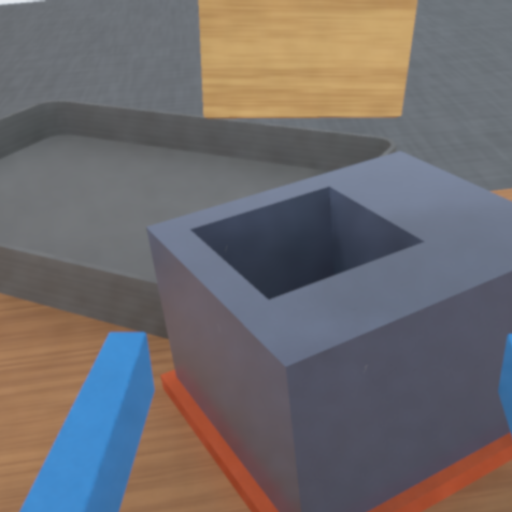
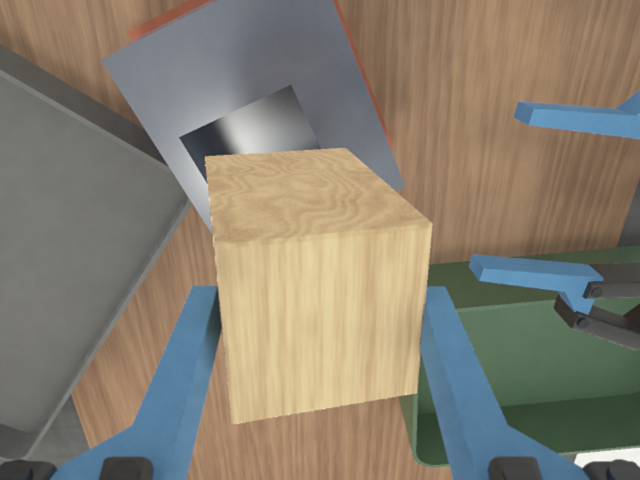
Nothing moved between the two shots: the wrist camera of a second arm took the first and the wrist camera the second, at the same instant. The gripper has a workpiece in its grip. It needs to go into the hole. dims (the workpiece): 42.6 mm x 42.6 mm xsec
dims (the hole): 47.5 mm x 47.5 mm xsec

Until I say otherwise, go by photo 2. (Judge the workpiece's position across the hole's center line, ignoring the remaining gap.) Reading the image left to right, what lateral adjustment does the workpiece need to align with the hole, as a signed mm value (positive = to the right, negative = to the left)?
-7.2 mm

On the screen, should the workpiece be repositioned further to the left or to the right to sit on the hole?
It should be repositioned further to the left.

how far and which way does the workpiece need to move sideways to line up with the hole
7.2 mm left

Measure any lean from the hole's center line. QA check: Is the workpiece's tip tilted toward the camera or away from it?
The tip is tilted 7° away from the camera.

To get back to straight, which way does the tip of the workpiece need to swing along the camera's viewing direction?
Toward the camera

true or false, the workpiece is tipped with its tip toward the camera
false

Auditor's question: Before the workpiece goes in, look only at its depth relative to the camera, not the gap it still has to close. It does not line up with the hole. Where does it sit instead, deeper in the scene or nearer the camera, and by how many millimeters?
Nearer the camera, 1.2 mm

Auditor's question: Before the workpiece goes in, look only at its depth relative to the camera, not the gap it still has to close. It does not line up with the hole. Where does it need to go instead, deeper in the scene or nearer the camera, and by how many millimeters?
Deeper in the scene, 1.2 mm

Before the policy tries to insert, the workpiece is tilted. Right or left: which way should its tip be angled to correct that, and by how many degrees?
Right, 9 degrees

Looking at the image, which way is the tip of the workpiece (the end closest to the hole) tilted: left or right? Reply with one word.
left

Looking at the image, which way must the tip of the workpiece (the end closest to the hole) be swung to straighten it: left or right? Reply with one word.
right

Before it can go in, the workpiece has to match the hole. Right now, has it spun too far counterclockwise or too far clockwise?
clockwise

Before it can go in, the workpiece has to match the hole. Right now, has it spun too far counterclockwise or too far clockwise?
clockwise
